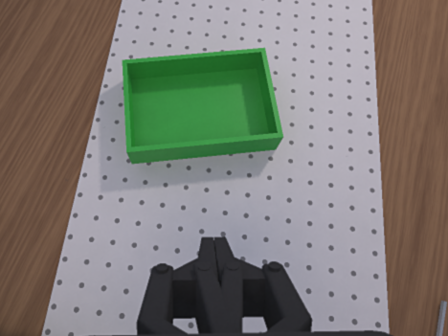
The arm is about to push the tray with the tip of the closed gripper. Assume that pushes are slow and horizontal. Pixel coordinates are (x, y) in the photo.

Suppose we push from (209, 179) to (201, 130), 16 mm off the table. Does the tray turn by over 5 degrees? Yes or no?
No
